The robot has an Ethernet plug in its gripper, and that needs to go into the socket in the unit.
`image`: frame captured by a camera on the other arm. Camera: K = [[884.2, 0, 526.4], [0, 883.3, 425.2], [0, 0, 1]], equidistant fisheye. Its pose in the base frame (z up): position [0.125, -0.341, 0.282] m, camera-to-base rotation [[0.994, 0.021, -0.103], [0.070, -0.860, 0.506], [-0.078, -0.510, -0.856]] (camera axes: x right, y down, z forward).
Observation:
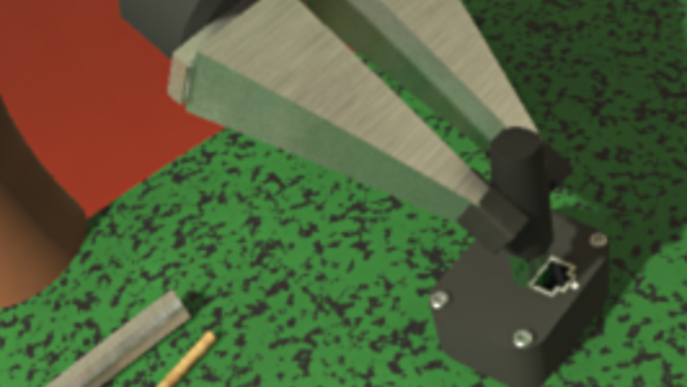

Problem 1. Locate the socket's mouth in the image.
(552, 276)
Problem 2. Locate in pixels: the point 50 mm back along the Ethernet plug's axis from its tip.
(517, 153)
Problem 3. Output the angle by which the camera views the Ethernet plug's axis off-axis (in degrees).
41°
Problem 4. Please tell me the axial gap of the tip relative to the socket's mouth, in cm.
1.15 cm
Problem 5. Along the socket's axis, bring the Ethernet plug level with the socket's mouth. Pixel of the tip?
(534, 297)
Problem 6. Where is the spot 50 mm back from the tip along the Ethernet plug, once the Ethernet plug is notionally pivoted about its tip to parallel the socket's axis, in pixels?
(518, 153)
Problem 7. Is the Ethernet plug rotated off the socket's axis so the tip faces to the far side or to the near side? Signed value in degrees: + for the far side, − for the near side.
0
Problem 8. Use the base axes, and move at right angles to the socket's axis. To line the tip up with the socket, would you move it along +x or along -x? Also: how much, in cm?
+x, 0.50 cm
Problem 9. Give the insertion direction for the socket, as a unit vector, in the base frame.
[0.00, 0.00, -1.00]
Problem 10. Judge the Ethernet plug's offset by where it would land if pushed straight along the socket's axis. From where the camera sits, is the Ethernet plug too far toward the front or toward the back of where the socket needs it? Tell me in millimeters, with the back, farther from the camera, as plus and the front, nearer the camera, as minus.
-8.3 mm
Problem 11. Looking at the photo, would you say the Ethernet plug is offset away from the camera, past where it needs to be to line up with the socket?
No
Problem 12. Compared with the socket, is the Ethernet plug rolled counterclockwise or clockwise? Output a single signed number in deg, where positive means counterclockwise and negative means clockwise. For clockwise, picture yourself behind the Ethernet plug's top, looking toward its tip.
0
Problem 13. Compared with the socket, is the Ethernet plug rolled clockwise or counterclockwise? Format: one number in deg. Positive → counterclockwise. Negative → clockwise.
0
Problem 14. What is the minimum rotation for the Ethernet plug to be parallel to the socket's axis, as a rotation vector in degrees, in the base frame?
[0, 0, 0]
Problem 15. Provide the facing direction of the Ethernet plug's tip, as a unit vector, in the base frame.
[0.01, 0.00, -1.00]
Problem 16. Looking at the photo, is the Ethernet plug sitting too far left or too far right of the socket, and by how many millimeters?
Too far left, 6.1 mm
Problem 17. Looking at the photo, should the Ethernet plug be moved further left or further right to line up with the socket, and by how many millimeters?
Further right, 6.1 mm
